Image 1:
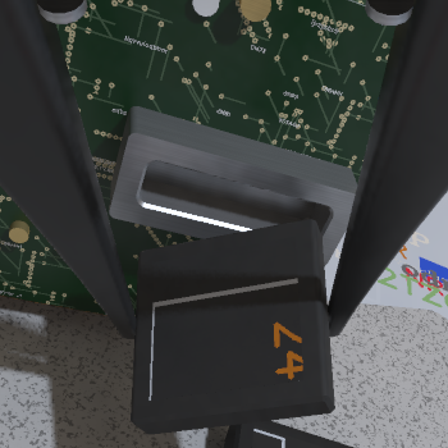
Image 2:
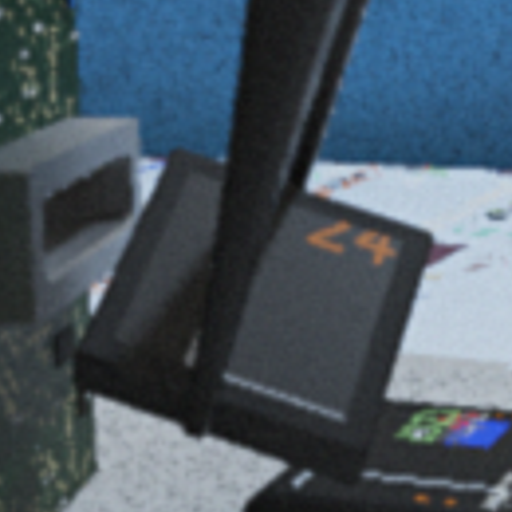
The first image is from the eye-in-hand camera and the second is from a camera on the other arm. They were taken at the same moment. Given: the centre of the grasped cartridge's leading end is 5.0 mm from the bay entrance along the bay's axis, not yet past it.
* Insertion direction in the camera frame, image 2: [-0.97, 0.02, 0.24]
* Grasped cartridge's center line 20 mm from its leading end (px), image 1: (230, 312)
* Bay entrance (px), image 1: (237, 206)
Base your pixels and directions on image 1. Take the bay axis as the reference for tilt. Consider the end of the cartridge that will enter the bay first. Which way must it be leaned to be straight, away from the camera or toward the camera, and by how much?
Away from the camera, 18°
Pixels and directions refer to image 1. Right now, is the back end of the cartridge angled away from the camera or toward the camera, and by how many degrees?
Away from the camera, 18 degrees
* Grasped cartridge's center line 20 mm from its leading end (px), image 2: (237, 299)
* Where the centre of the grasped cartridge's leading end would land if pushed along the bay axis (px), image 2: (94, 260)
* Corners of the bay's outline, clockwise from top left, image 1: (149, 160), (334, 210), (314, 246), (137, 203)
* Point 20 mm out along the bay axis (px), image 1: (245, 256)
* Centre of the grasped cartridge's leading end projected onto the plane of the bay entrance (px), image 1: (227, 232)
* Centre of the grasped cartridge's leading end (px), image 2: (123, 260)
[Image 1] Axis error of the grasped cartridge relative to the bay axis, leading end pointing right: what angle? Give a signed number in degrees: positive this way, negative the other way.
6
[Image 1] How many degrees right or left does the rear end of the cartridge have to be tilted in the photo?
6° right.
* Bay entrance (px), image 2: (92, 212)
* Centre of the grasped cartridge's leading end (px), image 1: (229, 243)
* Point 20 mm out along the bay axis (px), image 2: (209, 212)
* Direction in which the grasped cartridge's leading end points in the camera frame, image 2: [-0.94, -0.30, 0.16]
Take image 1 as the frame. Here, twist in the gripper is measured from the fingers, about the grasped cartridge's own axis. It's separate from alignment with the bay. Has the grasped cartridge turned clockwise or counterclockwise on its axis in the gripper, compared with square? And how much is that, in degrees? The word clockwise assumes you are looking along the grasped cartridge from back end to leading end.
18 degrees counterclockwise
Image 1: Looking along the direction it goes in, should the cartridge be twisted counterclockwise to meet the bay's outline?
No.
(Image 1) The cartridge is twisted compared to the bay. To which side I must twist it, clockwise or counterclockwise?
Clockwise
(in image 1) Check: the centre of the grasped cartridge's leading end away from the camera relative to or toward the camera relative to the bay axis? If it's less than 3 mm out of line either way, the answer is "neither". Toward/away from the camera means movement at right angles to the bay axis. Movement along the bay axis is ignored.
Away
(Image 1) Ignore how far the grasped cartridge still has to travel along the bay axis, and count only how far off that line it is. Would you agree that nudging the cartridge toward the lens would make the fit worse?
No
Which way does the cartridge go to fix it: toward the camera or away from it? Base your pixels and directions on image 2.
Toward the camera, 1.7 mm.
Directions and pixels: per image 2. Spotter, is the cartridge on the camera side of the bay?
No
